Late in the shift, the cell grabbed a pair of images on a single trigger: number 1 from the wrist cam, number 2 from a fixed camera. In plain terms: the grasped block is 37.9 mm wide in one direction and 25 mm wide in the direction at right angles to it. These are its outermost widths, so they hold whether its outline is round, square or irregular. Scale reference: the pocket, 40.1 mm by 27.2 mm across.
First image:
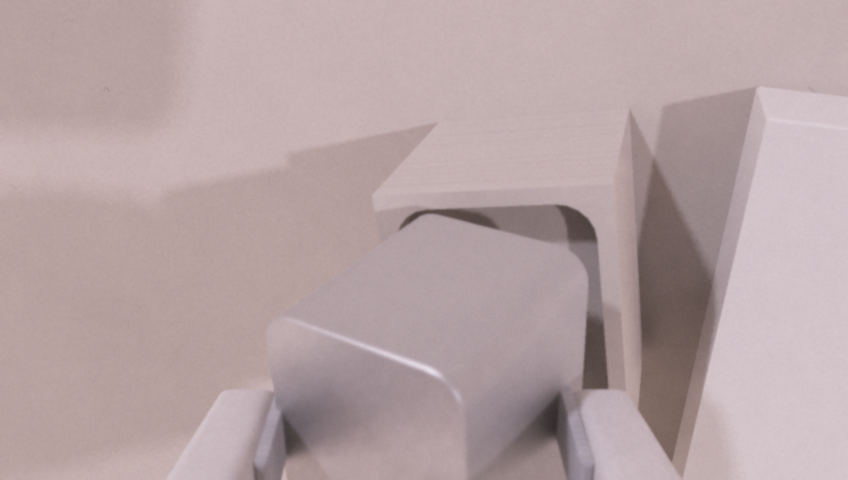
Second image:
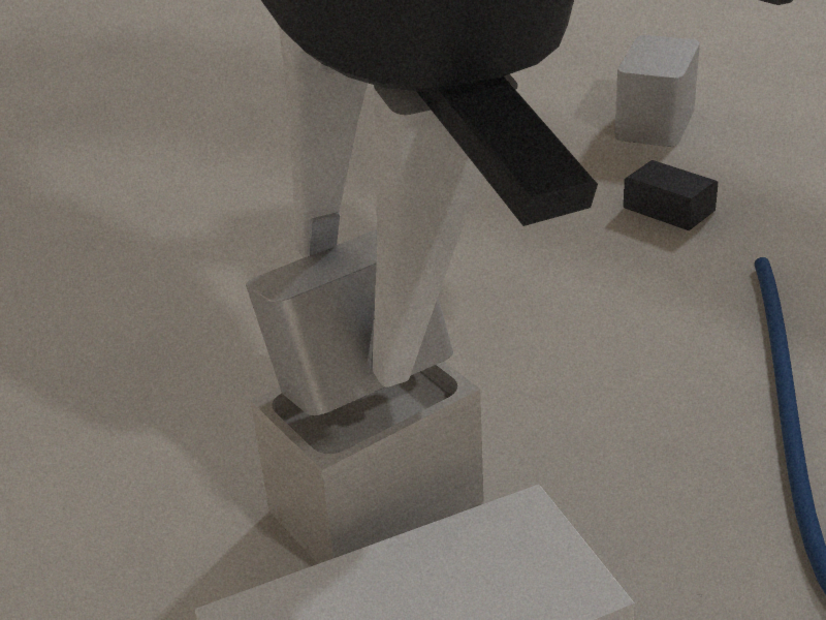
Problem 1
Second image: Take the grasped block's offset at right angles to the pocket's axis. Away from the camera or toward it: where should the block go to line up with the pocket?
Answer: Toward it
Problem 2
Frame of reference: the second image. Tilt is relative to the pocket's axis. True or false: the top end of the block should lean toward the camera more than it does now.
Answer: True
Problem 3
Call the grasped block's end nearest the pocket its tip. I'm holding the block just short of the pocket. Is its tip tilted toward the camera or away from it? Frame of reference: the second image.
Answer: Toward the camera.
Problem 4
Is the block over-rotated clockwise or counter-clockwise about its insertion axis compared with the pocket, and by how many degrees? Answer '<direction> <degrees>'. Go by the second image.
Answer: clockwise 8
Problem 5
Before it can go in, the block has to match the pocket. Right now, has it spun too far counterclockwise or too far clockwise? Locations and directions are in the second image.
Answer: clockwise
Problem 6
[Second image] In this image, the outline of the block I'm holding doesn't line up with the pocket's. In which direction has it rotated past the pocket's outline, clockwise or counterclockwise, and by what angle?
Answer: Clockwise, 8°.
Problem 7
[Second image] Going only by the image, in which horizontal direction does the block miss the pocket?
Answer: Rightward
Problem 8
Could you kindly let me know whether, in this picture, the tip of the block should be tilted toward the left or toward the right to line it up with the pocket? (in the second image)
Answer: The tip should be tilted toward the left.
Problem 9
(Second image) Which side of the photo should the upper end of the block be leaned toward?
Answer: The right.
